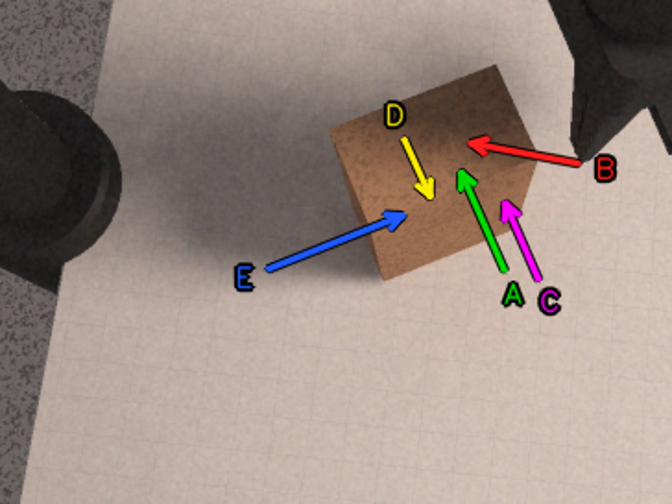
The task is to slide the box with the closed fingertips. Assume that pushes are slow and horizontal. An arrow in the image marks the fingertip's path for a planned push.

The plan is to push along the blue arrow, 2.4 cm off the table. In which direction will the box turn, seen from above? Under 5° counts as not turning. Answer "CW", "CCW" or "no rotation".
no rotation
